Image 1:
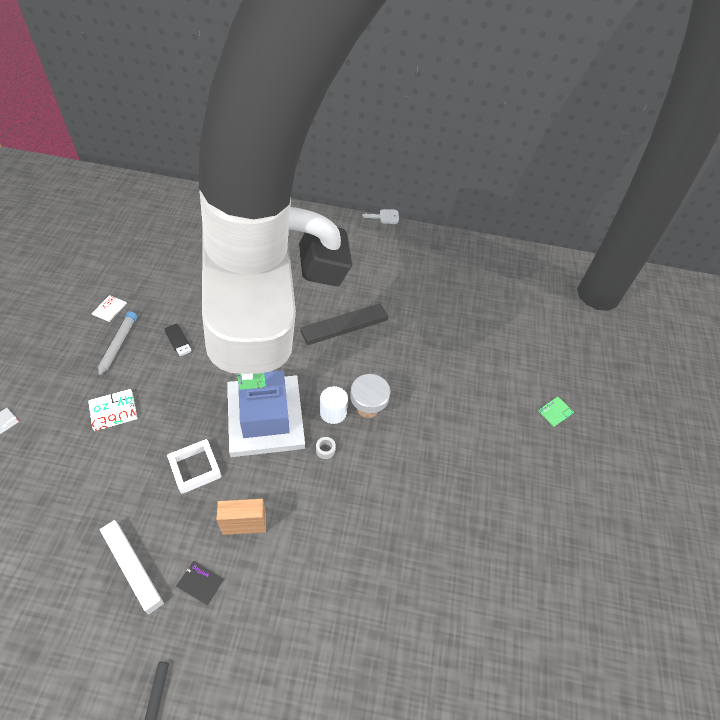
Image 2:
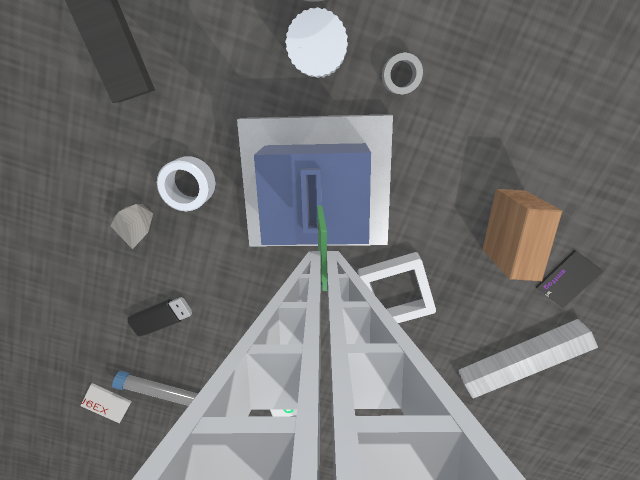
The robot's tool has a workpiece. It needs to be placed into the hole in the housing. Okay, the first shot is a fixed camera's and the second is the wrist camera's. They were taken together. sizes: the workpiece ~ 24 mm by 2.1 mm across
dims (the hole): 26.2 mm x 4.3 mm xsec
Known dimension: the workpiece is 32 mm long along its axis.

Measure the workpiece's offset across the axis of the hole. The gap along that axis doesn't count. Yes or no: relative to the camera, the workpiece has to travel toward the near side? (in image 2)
Yes
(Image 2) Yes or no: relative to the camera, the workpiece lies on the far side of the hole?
Yes
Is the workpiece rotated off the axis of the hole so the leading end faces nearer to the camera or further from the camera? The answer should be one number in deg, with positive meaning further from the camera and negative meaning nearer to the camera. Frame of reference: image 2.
1
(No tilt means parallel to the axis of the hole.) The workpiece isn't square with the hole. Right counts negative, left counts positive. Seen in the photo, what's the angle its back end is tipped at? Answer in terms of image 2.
-4°
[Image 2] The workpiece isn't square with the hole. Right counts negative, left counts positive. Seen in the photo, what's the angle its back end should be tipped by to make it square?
4°
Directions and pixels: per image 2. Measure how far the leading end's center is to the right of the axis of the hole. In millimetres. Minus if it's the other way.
5.7
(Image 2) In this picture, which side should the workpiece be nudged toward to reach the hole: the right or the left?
It should be nudged toward the left.
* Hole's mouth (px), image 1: [262, 392]
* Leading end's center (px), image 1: [252, 387]
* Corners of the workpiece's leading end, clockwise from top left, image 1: [239, 387], [265, 385], [265, 387], [239, 389]
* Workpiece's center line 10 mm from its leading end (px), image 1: [251, 382]
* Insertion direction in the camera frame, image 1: [-0.07, 0.58, 0.81]
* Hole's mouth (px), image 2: [311, 202]
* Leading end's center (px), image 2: [320, 231]
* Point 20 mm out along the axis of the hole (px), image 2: [309, 215]
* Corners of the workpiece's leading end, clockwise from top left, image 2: [317, 205], [322, 205], [322, 256], [318, 256]
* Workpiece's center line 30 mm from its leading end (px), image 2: [323, 259]
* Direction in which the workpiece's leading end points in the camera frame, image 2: [-0.04, -0.35, 0.94]
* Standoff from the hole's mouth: 17.0 mm
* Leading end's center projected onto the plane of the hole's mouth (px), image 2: [321, 219]
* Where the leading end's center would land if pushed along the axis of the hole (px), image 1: [254, 397]
